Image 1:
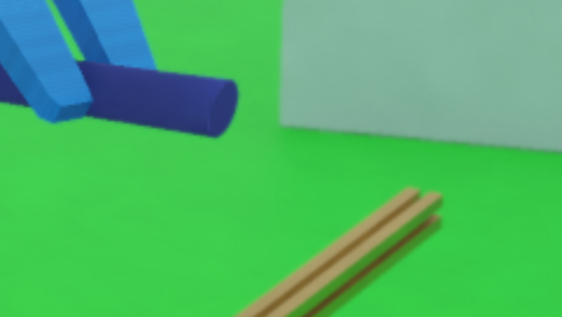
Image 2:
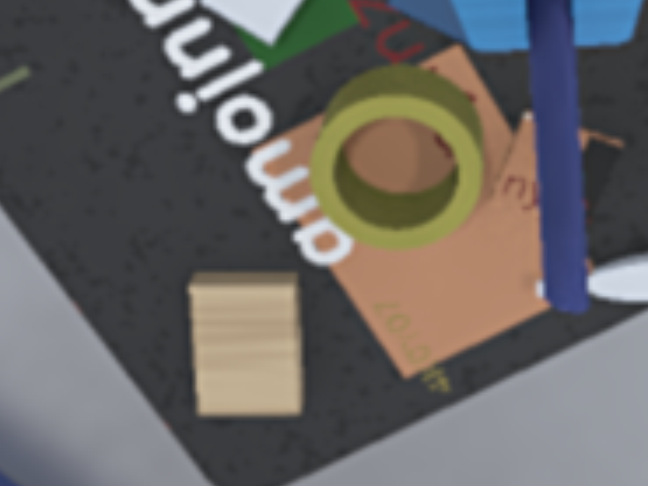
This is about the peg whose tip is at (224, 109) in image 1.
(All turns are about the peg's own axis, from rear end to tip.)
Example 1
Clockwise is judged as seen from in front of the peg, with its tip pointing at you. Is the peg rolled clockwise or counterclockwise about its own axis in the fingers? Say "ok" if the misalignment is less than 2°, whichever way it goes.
clockwise
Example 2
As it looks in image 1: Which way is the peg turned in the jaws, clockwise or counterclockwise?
clockwise
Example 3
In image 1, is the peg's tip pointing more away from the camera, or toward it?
toward
